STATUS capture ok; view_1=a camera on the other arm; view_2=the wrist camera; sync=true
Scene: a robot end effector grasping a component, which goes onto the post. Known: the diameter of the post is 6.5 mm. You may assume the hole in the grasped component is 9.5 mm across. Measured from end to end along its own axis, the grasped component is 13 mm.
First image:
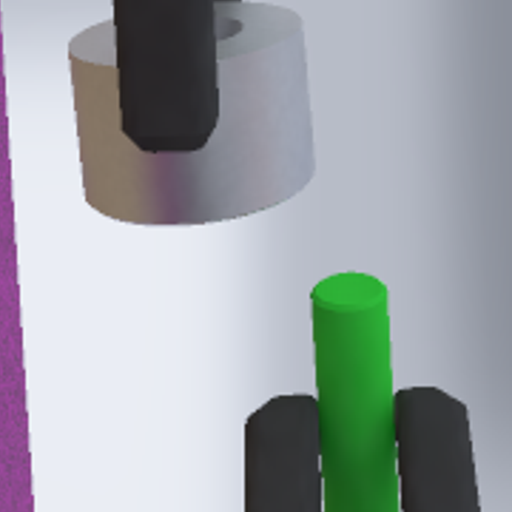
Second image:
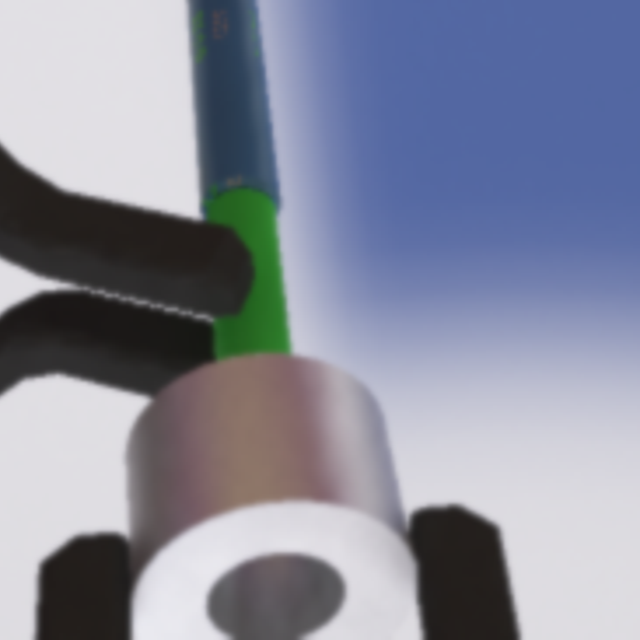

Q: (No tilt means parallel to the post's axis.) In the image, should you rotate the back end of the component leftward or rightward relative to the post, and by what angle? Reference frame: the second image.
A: Leftward, 1.9°
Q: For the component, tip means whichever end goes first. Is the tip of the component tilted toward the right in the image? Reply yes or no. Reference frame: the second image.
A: no
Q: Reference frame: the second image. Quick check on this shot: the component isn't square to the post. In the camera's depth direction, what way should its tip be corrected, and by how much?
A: Toward the camera, 1.5°
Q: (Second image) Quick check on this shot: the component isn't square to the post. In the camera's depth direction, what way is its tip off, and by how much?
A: Away from the camera, 1.5°
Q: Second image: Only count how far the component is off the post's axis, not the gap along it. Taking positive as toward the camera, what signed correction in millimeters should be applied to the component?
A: -12 mm
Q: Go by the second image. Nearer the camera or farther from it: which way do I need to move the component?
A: Farther from it.
